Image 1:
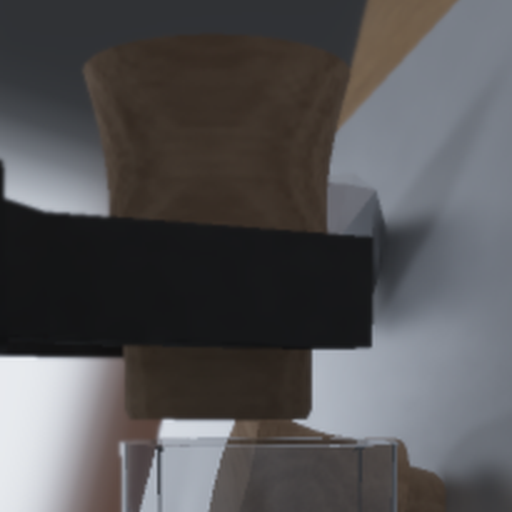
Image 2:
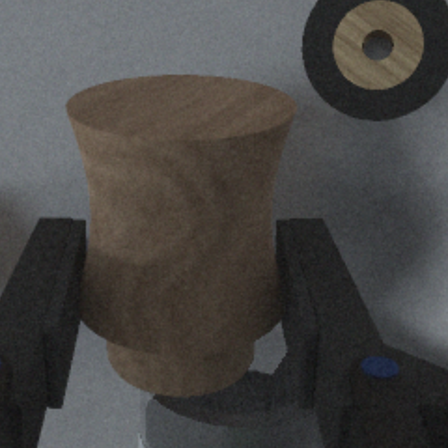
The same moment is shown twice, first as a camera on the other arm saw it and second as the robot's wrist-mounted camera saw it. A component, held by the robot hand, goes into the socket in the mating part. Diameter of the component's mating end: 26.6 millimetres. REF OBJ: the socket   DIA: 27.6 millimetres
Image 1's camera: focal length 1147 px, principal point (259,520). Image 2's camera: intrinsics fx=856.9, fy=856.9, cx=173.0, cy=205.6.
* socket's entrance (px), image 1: (259,441)
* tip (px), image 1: (218,418)
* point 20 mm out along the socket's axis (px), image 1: (259,291)
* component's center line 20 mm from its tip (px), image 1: (218,275)
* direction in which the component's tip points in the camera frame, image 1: [0.00, 0.99, 0.11]
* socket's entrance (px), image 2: (238,364)
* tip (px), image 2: (180,355)
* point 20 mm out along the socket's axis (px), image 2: (241,267)
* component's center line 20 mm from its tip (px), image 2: (180,255)
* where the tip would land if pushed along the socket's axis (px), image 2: (180,368)
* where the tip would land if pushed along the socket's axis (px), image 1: (219,439)
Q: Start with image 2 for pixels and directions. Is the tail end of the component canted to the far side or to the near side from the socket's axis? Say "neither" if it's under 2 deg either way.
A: neither
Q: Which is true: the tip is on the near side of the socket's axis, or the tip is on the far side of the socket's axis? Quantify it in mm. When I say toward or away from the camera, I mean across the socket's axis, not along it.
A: 2 mm to the near side
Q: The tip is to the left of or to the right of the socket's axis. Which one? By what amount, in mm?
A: 11 mm left
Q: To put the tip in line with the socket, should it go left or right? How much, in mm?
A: 11 mm right
